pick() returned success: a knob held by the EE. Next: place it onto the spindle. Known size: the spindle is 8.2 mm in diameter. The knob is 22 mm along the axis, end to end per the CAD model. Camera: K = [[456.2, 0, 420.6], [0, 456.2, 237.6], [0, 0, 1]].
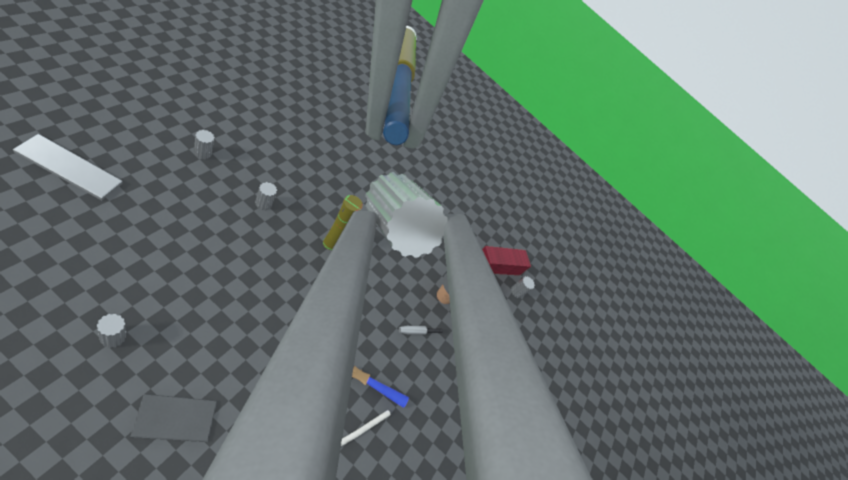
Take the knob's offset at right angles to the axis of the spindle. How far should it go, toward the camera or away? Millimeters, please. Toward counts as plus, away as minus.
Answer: +4.8 mm
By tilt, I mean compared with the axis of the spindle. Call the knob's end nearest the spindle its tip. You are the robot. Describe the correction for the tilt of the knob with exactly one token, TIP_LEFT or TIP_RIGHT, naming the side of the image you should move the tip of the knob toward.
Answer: TIP_RIGHT
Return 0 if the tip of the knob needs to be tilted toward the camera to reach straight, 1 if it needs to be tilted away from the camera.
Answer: 0
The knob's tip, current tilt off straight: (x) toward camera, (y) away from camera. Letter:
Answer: y
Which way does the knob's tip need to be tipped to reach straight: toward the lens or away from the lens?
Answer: Toward the lens, by 14°.
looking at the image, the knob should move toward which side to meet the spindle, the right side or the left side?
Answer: the left side
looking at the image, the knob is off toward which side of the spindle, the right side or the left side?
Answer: the right side
